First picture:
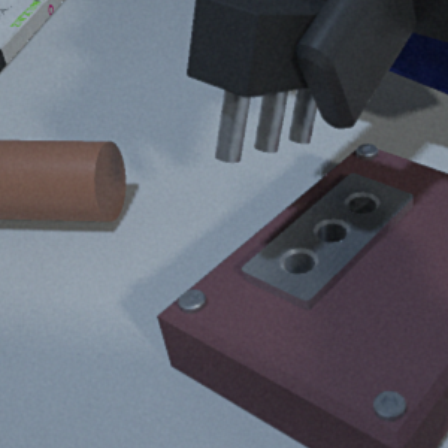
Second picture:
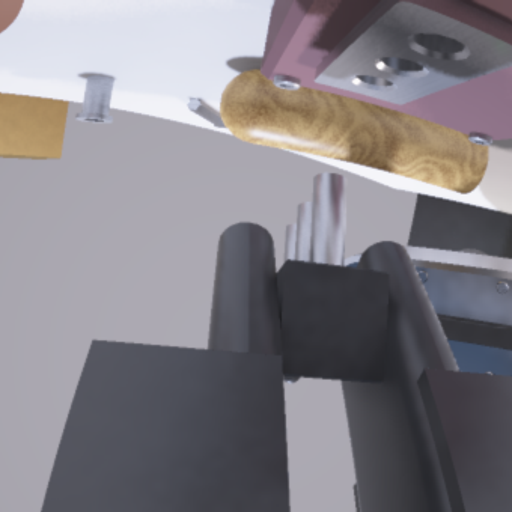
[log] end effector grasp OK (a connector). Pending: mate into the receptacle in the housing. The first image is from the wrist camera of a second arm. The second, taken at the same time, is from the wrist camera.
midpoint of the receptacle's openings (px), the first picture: (331, 230)
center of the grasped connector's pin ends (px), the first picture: (265, 148)
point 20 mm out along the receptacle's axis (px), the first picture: (327, 154)
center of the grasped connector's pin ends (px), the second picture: (312, 207)
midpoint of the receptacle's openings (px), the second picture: (401, 67)
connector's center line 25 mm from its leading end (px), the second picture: (302, 359)
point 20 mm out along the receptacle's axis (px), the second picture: (381, 192)
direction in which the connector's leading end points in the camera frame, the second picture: [0.08, -1.00, 0.01]
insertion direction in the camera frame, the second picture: [0.16, -0.93, -0.34]
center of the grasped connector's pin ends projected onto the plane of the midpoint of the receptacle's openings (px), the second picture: (335, 69)
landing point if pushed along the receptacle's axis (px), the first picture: (277, 242)
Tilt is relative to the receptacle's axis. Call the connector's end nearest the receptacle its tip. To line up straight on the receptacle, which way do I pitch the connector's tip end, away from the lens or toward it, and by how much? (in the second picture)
Toward the lens, 20°
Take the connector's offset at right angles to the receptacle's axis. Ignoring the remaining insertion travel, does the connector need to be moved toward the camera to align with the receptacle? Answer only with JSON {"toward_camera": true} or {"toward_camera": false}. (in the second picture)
{"toward_camera": true}
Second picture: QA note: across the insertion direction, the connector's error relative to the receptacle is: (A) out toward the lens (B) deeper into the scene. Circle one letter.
B
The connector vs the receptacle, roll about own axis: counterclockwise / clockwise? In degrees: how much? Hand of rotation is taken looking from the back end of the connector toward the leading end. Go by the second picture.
counterclockwise, 3°
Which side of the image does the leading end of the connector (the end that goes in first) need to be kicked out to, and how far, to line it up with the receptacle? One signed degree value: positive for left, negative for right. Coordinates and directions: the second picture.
-8°
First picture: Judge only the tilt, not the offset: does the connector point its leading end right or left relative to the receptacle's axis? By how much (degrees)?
left, 15°
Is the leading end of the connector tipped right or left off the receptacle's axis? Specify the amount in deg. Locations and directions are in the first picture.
left, 15°
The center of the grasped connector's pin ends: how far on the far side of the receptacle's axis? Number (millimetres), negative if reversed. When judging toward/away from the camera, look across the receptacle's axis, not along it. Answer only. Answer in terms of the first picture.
-2.6
